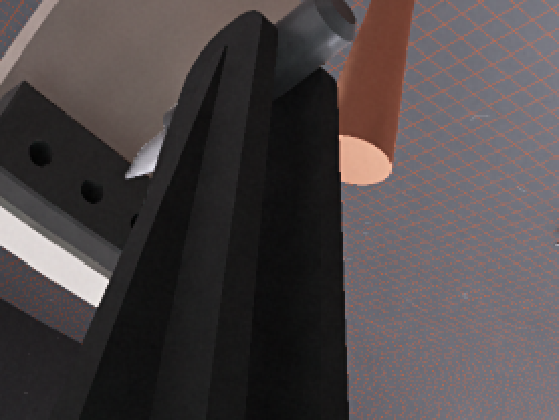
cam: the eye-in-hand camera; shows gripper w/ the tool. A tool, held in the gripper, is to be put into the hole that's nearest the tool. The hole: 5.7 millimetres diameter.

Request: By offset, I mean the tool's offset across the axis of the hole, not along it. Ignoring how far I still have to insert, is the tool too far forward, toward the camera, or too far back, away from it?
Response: It's too far forward.
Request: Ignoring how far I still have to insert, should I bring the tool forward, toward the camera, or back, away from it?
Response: I should bring it back.
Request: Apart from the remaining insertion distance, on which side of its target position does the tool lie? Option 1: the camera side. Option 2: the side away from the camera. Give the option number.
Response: 1
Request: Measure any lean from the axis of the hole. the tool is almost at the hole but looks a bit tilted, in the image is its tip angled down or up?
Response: its tip is angled down.
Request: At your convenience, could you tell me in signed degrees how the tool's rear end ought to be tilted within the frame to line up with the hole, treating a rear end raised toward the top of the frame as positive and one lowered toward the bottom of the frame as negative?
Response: -12.6°
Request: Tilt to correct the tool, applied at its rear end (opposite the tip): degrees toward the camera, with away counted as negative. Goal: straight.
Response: 16.1°
